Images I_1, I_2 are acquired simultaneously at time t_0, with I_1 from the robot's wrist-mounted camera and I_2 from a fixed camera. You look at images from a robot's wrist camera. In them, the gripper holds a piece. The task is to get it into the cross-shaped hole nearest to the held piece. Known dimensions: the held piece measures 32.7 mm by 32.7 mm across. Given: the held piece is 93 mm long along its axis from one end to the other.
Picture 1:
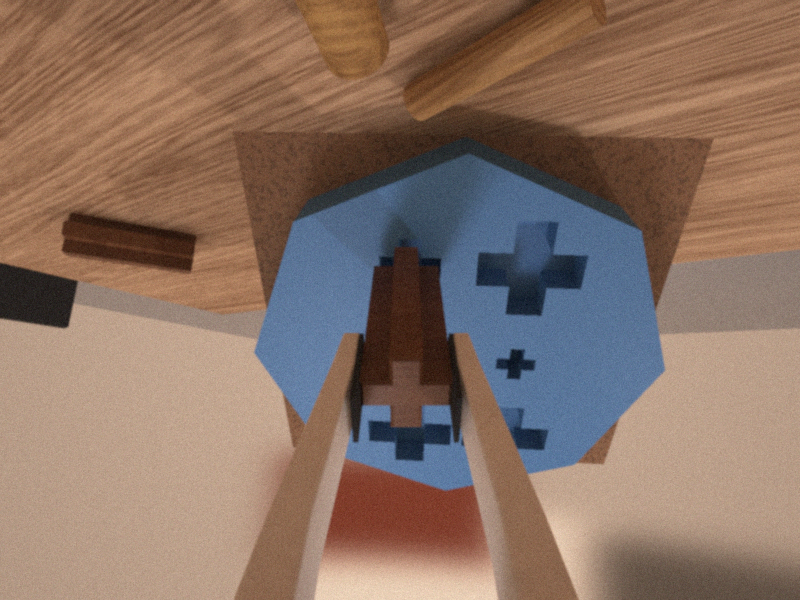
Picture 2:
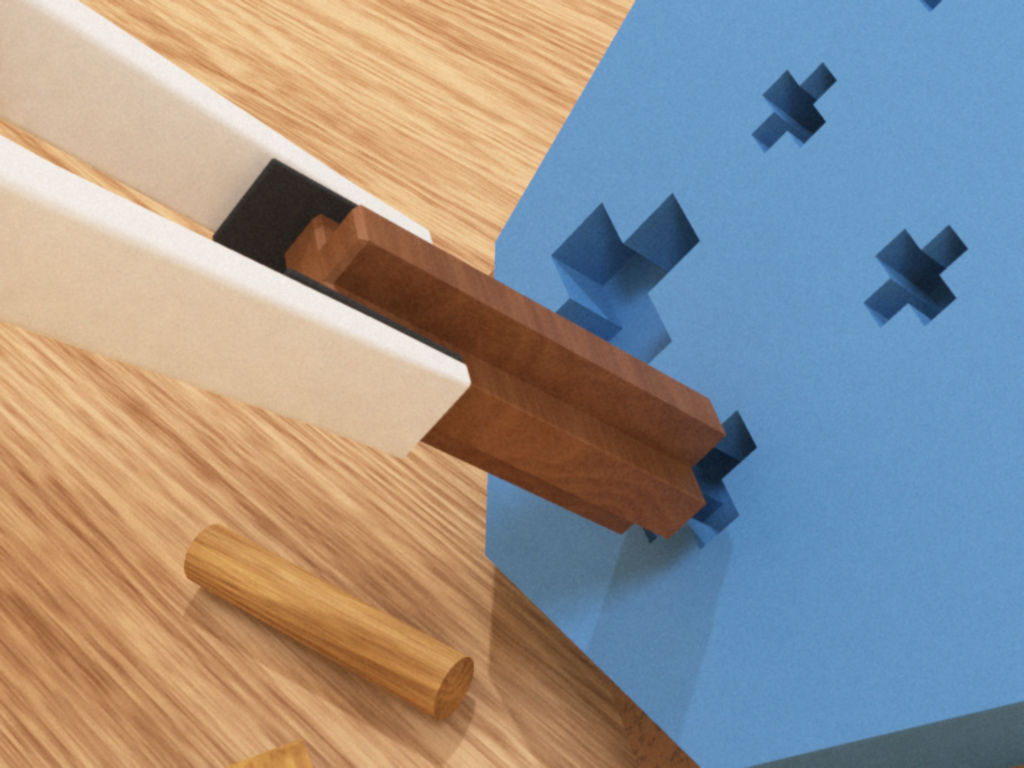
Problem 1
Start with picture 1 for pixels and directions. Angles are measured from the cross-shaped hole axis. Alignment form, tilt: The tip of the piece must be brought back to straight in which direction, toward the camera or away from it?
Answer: The tip must be brought back 2° toward the camera.
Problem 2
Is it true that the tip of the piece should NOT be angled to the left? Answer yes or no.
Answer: yes
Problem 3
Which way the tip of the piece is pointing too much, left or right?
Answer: It points too much to the left.
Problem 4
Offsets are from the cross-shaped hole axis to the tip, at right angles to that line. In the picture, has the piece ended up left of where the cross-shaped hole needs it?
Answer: Yes
